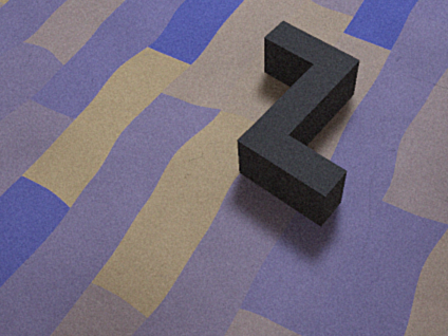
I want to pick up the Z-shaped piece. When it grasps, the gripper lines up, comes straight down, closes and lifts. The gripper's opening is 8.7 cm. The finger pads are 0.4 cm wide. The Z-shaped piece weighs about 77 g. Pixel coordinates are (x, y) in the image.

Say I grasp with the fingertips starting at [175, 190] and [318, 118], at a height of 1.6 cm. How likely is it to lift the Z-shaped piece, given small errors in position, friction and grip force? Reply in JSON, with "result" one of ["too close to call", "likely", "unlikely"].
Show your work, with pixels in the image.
Way in: a finger hits the Z-shaped piece at [319, 100].
Answer: {"result": "unlikely"}
